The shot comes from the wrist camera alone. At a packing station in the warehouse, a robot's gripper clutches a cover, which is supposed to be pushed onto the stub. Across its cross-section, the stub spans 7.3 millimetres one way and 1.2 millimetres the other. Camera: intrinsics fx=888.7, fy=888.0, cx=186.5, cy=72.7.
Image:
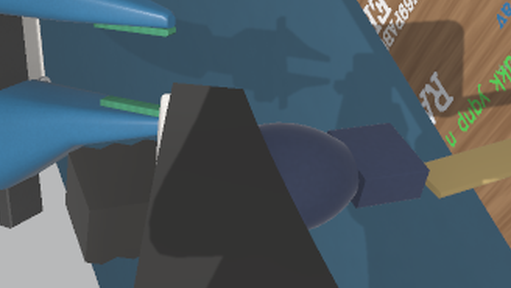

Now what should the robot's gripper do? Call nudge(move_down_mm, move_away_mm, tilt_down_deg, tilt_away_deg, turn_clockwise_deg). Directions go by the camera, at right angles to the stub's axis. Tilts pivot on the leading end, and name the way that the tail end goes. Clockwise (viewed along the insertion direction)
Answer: nudge(4.1, 0.1, 6, 0, -2)
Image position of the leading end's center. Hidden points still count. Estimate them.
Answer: (405,159)
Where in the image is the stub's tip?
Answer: (426,181)
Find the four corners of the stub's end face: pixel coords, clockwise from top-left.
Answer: (412,164), (441,193), (440,199), (411,170)
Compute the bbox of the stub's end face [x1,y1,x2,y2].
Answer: [411, 164, 441, 199]
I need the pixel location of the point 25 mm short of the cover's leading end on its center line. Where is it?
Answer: (255,181)
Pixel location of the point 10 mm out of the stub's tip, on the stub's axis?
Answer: (370,198)
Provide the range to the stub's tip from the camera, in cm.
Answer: 14.1 cm
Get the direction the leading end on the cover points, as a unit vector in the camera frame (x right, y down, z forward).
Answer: [0.94, -0.09, 0.34]
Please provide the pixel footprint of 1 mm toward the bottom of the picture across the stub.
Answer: 6.7
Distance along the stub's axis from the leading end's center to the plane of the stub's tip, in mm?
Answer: 2.3 mm
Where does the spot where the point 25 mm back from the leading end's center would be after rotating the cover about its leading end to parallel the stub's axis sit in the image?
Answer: (259,200)
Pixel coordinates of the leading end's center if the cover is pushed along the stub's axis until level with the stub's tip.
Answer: (417,155)
